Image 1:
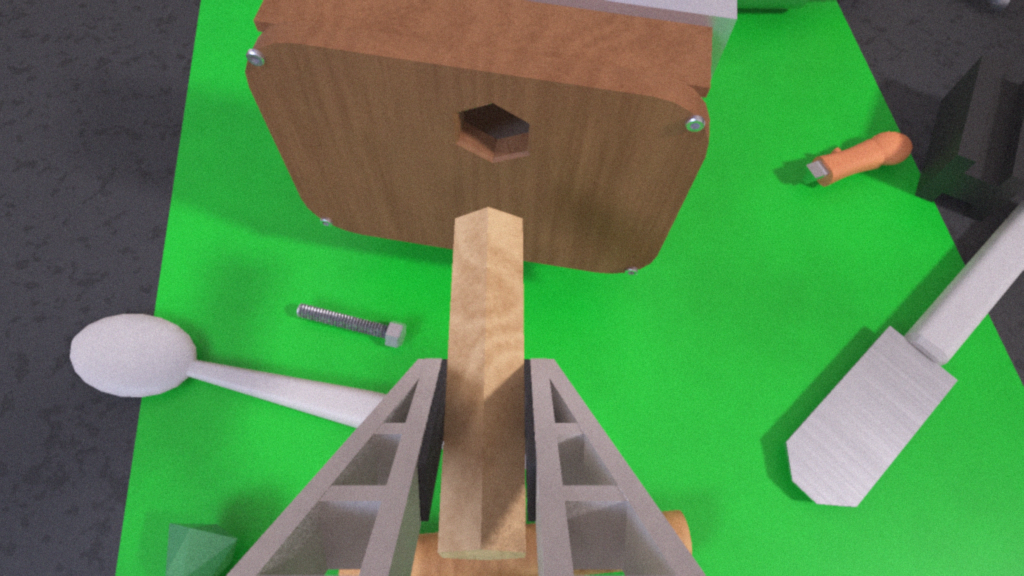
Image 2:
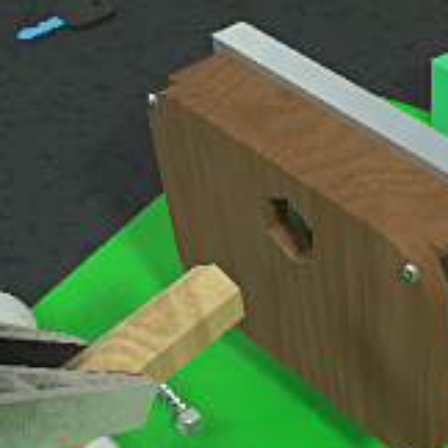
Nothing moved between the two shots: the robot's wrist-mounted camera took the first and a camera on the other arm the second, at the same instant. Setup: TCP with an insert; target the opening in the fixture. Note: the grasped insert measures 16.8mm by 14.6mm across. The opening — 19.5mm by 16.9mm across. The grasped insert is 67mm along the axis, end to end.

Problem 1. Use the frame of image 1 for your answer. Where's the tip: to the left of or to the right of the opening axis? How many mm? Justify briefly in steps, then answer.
Tip at [489, 229], opening at [492, 134]
Gap along the axis ≈ 25.1 mm
Pushed straight in, it lands at [508, 140]
Its miss has a component of 16.7 px to the right
Scale that way ≈ 4.21 px/mm
Offset = 16.7 / 4.21 = 4.0 mm
Answer: 4.0 mm right
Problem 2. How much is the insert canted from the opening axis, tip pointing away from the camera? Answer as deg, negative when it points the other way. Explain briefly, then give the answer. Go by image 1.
If it were straight, the insert would be seen about 59° from end-on
It's seen about 56° from end-on
Its rear end leans 59 - 56 = 3° nearer to the camera, so its tip points further from the camera
Answer: +3
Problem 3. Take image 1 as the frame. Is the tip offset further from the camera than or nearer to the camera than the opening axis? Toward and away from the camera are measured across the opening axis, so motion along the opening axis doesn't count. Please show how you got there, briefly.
Image 1: tip at [489, 229], opening at [492, 134]
Image 2: tip at [219, 291], opening at [288, 230]
Let g be the gap along the axis, d the offset away from image 1's camera, and s the offset to the right in image 1
s ≈ 4.0 mm
In image 1 it looks 20.0 mm out along the axis: 0.77 g + 0.63 d - 0.01 s = 20.0
In image 2 it looks 3.7 mm across the axis (down is positive): 0.59 d + 0.81 s = 3.7
Solving: g = 25.4 mm, d = 0.8 mm
Answer: Further
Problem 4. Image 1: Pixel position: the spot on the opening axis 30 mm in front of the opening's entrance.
[468, 242]
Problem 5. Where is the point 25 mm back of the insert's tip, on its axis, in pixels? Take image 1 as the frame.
[487, 332]
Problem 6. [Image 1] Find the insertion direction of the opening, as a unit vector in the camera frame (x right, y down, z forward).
[0.16, -0.88, 0.44]
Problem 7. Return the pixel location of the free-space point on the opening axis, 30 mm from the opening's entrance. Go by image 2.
[192, 289]
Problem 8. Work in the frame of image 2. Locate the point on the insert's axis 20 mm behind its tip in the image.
[159, 338]
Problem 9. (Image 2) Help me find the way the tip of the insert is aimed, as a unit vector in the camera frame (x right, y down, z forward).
[0.56, -0.54, 0.62]
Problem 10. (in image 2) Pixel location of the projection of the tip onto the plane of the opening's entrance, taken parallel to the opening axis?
[299, 241]
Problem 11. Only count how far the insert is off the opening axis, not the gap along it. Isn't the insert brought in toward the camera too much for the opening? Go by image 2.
Yes
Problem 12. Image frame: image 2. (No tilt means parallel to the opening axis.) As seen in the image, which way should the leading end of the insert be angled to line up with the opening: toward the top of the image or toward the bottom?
bottom
